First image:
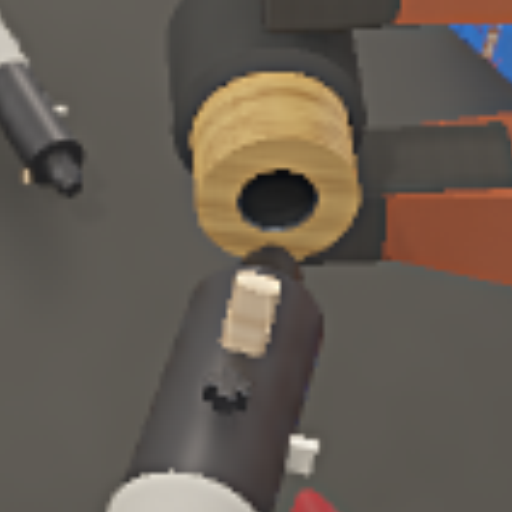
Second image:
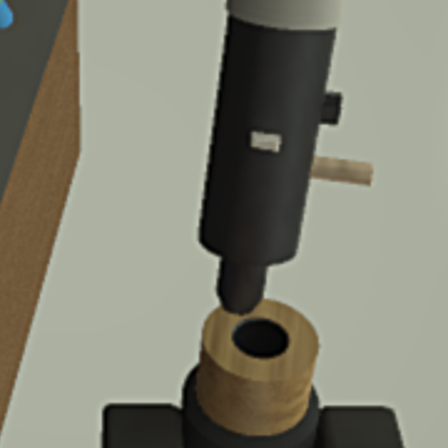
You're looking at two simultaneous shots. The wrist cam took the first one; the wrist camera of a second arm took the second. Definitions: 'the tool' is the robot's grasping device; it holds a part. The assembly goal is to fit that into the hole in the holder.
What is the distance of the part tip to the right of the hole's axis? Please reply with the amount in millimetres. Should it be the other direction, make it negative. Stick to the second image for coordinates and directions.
-3

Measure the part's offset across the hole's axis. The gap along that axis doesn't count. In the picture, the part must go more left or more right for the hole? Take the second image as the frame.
More right

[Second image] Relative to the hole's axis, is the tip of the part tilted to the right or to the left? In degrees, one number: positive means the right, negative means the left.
-1

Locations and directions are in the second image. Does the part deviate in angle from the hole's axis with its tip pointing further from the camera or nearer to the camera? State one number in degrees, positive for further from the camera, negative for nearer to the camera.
-15

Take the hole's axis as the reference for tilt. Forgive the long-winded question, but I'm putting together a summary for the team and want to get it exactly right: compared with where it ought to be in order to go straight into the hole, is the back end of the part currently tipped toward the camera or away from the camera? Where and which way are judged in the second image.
Away
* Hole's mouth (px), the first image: (277, 201)
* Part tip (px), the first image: (274, 261)
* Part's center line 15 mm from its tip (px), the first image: (235, 380)
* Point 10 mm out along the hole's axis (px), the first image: (287, 283)
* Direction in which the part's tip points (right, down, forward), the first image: [0.36, -0.61, 0.70]
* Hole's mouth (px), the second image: (260, 337)
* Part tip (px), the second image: (237, 307)
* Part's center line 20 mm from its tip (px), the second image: (264, 131)
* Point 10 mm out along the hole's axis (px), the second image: (271, 269)
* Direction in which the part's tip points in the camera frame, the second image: [-0.08, 0.91, 0.41]
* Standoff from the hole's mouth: 4 mm
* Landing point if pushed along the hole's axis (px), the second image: (233, 334)
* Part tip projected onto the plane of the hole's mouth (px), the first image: (270, 229)
